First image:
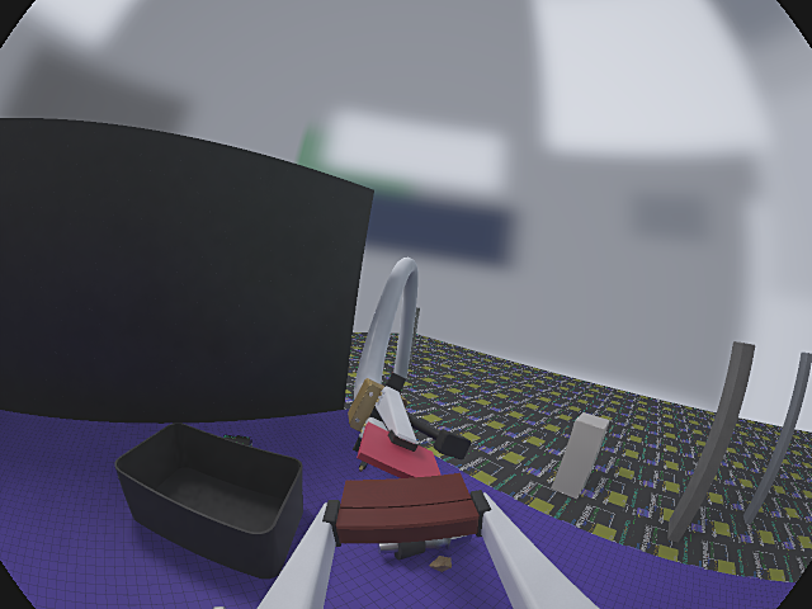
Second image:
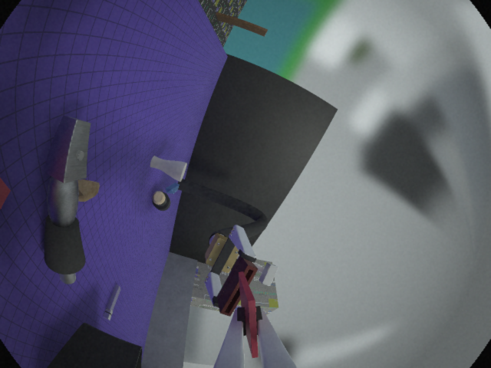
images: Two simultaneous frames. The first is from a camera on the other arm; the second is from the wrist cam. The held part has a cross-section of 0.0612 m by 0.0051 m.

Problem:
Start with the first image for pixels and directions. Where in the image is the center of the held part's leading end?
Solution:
(402, 475)
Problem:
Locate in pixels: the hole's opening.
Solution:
(403, 486)
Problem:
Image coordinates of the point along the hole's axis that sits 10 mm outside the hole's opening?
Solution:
(403, 477)
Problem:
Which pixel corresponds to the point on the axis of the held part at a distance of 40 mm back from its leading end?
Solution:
(400, 451)
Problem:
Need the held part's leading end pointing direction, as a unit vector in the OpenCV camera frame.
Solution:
[0.05, -0.09, -0.99]
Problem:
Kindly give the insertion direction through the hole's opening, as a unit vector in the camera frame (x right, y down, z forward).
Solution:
[0.06, 0.01, -1.00]
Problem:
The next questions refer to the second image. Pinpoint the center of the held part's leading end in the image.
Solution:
(242, 297)
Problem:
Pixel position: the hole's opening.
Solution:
(238, 292)
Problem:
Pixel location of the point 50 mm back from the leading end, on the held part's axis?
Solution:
(250, 321)
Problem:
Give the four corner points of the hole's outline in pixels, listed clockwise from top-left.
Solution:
(249, 269), (253, 270), (228, 313), (224, 312)
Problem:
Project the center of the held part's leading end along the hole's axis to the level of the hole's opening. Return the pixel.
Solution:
(241, 293)
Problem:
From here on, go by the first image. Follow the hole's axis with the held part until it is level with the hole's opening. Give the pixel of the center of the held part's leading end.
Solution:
(403, 482)
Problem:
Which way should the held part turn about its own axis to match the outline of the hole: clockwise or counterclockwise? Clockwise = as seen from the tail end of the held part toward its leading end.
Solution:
clockwise
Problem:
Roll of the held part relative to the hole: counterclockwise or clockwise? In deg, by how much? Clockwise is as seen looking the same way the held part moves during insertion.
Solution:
counterclockwise, 31°
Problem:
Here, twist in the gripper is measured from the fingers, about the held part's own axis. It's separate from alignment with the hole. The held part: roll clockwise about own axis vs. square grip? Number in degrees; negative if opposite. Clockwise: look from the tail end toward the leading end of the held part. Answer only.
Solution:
-1
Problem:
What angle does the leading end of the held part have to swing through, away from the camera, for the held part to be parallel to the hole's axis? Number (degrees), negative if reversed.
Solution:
6
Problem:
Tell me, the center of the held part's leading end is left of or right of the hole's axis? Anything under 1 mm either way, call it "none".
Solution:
none
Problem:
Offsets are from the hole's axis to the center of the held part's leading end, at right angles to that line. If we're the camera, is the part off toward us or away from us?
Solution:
toward us
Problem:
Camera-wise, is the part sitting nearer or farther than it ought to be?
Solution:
nearer
